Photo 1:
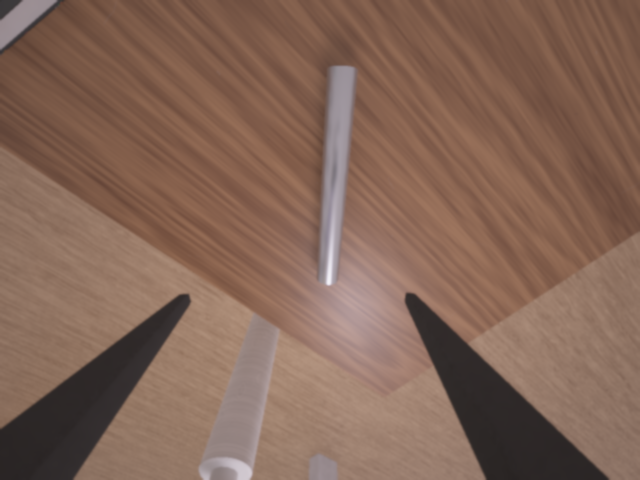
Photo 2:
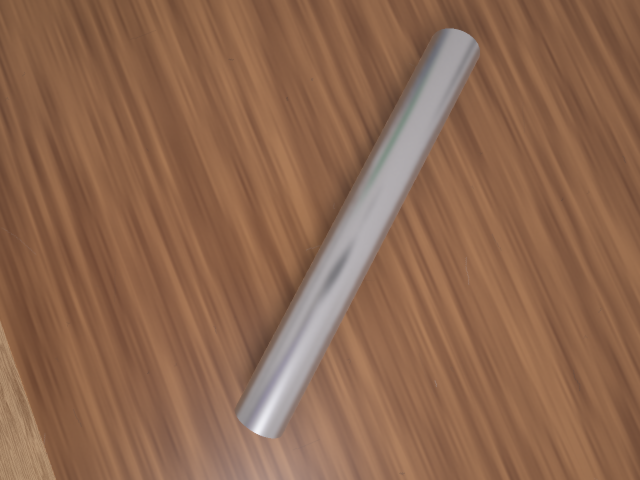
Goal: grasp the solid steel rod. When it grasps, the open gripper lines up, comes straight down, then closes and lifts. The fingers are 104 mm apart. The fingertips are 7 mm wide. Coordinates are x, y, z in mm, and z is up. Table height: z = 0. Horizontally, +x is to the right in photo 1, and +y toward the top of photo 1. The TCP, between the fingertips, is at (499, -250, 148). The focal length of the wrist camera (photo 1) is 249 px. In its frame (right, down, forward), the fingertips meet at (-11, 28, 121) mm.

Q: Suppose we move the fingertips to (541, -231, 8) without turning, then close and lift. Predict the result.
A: It's held firmly, and lifts cleanly.

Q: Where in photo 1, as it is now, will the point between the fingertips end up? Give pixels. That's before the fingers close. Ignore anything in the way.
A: (352, 191)

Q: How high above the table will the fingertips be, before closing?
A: 8 mm

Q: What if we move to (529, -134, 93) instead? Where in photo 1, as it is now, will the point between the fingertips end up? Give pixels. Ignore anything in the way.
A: (358, 37)

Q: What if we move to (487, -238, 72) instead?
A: (289, 221)
